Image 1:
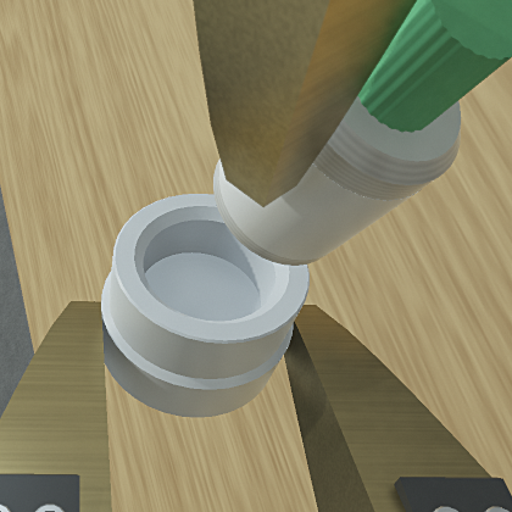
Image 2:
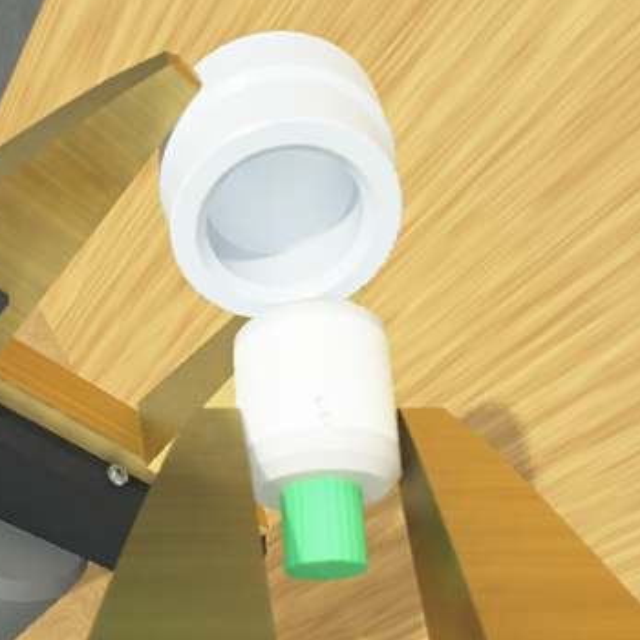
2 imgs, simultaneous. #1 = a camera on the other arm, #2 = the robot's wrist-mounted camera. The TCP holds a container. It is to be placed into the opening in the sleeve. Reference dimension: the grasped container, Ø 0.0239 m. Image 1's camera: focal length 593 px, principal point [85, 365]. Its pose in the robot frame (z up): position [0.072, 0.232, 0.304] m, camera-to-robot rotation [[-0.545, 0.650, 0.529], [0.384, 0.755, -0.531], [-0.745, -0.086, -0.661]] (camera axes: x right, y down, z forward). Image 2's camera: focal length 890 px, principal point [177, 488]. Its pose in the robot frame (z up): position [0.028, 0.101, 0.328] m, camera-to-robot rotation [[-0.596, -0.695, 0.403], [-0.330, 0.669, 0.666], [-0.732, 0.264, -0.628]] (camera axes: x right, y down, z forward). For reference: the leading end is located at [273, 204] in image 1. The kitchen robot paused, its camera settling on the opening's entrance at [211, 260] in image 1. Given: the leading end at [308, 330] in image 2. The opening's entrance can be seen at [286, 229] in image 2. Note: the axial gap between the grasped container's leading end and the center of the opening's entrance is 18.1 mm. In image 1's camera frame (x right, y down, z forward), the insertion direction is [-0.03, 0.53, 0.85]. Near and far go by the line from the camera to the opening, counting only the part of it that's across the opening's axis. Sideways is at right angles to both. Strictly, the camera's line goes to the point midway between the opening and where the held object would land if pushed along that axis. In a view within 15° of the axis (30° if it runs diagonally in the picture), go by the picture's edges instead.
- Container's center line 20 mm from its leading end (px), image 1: [353, 129]
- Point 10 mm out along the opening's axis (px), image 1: [223, 223]
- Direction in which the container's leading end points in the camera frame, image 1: [-0.25, 0.26, 0.93]
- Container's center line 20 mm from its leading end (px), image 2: [317, 446]
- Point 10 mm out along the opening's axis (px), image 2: [293, 265]
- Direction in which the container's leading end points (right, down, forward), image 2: [-0.01, -0.94, 0.34]
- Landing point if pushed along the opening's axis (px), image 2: [294, 263]
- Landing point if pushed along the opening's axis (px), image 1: [244, 275]

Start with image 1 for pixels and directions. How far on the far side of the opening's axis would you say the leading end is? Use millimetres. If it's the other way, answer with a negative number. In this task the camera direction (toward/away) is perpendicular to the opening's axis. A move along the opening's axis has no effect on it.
-1.1

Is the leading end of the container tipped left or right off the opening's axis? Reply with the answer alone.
Left

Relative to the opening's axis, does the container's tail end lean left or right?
Right

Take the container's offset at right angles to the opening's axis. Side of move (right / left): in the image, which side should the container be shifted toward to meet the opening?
Left

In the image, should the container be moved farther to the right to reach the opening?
No

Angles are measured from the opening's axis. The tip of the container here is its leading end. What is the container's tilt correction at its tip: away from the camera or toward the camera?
The tip needs 10° toward the camera.

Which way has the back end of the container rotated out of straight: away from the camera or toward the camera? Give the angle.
Toward the camera, 10°
